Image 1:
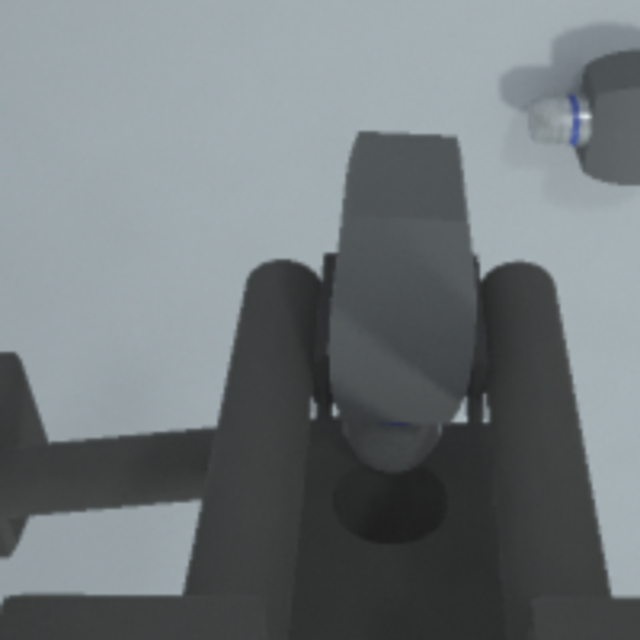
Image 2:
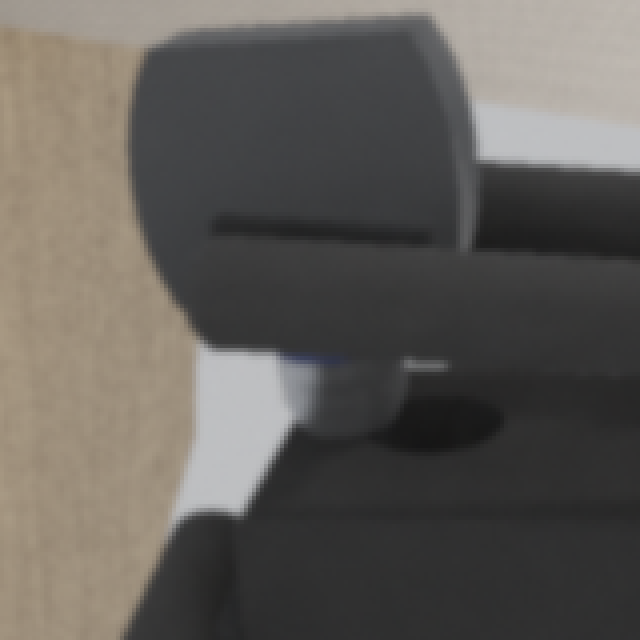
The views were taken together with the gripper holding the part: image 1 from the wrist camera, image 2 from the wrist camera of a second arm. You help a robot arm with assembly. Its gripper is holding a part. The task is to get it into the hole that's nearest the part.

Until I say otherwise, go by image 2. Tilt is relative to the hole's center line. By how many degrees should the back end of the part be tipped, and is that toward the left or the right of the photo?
4°, toward the right.

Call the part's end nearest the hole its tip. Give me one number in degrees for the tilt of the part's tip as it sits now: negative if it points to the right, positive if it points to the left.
-4°

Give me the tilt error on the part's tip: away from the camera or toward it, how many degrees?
Toward the camera, 2°

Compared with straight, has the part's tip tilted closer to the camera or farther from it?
Closer to the camera.

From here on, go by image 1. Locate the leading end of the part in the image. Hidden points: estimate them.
[391, 447]

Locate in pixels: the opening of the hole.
[390, 499]

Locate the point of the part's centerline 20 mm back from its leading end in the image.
[400, 299]

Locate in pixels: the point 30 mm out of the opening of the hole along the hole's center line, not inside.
[398, 272]

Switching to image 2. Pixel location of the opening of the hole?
[434, 423]

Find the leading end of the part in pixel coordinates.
[350, 419]

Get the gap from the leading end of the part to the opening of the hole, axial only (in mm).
0.5 mm

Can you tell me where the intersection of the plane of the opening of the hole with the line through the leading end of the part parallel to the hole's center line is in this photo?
[350, 423]

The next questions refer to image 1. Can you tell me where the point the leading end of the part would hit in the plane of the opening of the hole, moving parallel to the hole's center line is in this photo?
[390, 450]
